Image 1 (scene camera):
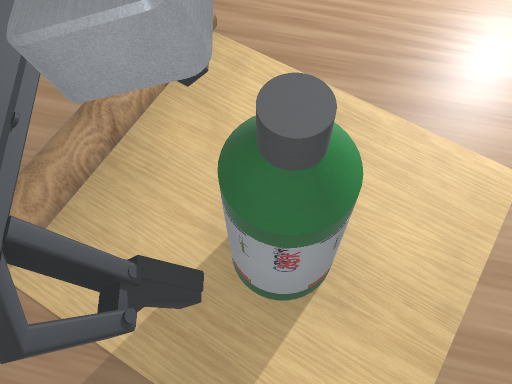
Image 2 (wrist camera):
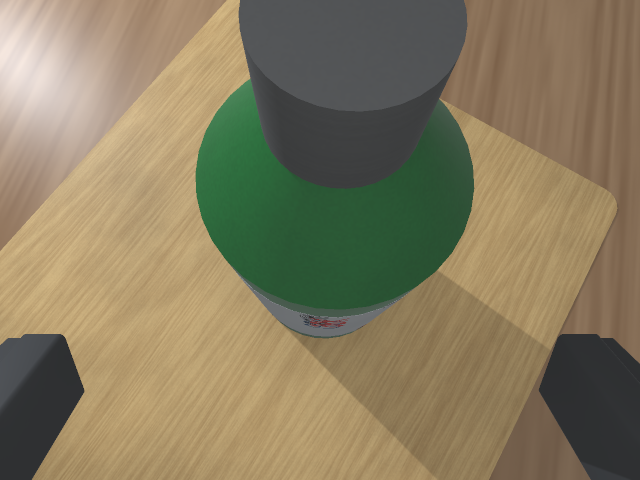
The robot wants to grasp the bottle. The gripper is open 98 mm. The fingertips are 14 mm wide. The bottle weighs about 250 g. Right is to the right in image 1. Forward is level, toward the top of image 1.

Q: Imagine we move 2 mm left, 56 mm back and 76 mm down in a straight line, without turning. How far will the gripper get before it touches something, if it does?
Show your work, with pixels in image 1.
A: Path of the gripper's tip: (195, 167) to (203, 330)
Height above the table: 97 mm to 21 mm
Nothing is in the way.
Answer: All the way
